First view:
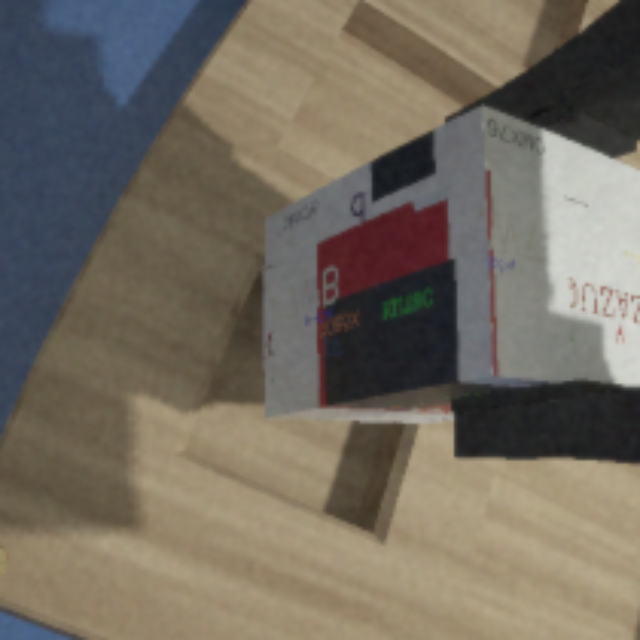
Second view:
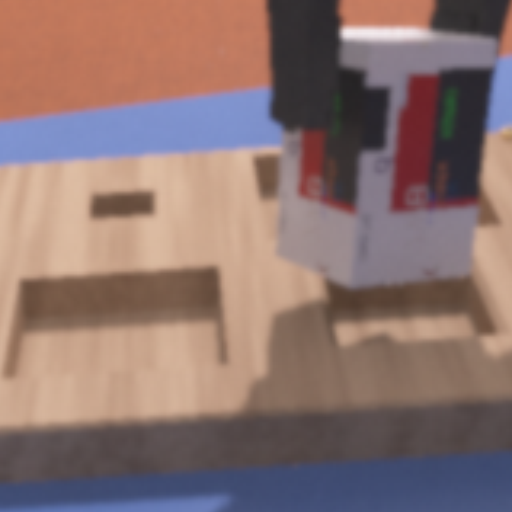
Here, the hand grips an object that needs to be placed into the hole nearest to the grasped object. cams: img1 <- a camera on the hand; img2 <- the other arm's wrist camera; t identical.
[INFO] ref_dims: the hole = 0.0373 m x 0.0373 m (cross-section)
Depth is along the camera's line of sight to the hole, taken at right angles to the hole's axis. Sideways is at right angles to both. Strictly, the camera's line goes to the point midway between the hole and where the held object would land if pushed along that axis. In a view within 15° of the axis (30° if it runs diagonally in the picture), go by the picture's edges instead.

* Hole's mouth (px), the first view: (318, 397)
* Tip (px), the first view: (348, 325)
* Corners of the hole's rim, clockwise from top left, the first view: (262, 266), (430, 356), (377, 532), (187, 447)
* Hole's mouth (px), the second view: (407, 299)
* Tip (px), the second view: (370, 265)
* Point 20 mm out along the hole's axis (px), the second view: (411, 221)
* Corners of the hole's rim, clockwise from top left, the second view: (323, 271), (469, 261), (500, 330), (339, 341)
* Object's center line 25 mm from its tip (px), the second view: (380, 156)
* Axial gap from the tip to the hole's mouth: 11 mm
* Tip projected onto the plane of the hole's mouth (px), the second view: (369, 306)
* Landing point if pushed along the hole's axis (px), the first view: (322, 346)
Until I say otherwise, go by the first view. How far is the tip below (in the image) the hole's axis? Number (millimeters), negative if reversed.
-7
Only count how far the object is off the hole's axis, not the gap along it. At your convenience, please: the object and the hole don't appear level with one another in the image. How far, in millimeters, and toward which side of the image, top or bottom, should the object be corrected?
Toward the bottom, 7 mm
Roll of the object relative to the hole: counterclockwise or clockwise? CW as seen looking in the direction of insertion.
Counterclockwise
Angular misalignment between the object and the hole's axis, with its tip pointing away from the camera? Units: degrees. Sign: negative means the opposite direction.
-1.3
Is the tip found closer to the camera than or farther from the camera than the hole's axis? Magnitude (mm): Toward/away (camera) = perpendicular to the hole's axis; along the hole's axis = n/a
7 mm farther
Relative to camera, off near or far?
Far
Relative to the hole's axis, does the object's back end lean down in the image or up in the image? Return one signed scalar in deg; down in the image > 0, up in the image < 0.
+12.7
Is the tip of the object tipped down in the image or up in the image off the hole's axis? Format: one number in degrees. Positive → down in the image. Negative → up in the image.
-12.7
